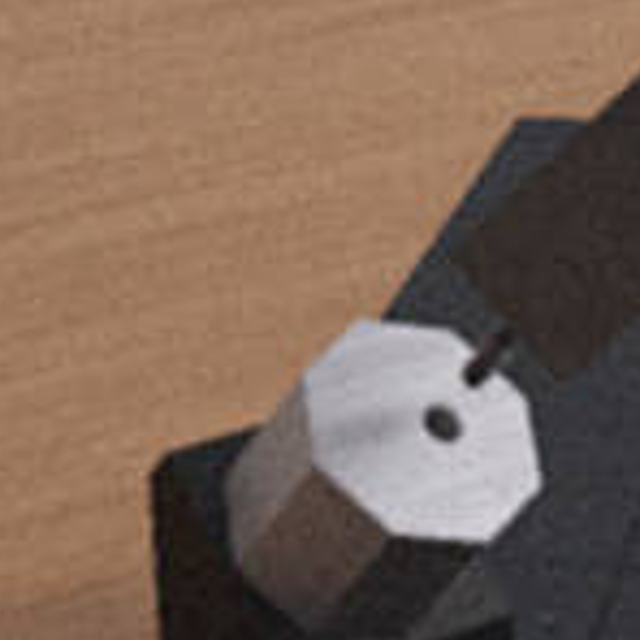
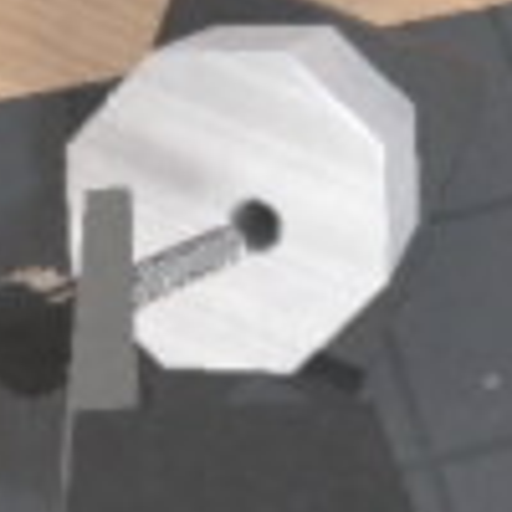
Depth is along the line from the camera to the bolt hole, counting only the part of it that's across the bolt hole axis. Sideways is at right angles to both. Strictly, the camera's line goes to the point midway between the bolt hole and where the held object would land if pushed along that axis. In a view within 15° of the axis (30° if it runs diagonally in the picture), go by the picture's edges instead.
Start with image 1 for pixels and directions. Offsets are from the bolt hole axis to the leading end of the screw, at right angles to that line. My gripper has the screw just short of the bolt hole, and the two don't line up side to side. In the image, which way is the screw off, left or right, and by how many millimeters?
Left, 0.8 mm
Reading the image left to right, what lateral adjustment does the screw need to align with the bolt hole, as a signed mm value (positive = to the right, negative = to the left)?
+0.8 mm
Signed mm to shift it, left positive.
-0.8 mm
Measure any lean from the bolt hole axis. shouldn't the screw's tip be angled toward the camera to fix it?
yes
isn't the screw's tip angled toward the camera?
no
